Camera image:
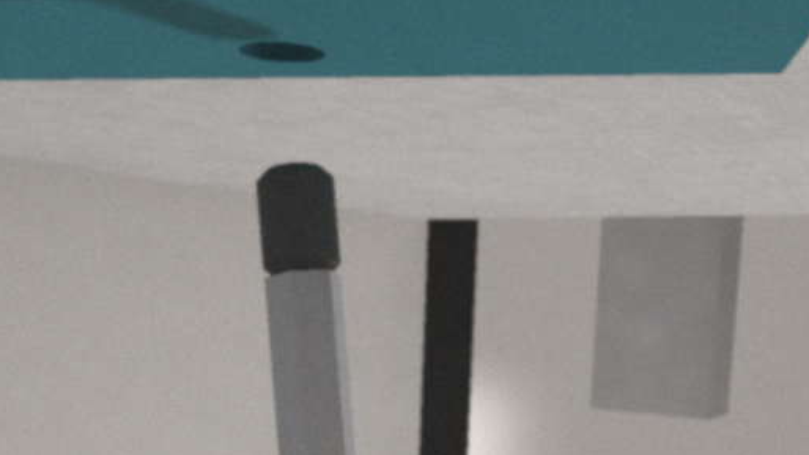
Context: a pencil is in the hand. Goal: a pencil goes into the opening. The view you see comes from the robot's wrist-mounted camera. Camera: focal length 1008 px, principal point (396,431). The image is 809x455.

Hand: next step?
Swing the pencil's tail end 6 degrees left and 9 degrees away from the camera, pivoting on its leading end. Shift the pencil 1.3 mm left and 3.7 mm away from the camera. Then guide it straight in.
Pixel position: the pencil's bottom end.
(294,170)
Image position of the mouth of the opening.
(282,52)
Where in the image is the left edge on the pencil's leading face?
(265,171)
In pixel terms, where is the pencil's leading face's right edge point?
(322,168)
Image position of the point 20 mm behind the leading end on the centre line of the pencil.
(311,383)
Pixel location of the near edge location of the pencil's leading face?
(294,162)
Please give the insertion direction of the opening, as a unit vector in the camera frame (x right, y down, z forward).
[0.03, -0.99, -0.14]
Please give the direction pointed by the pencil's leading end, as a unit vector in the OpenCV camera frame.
[-0.08, -1.00, 0.01]
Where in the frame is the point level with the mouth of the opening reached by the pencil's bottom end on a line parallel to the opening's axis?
(296,44)
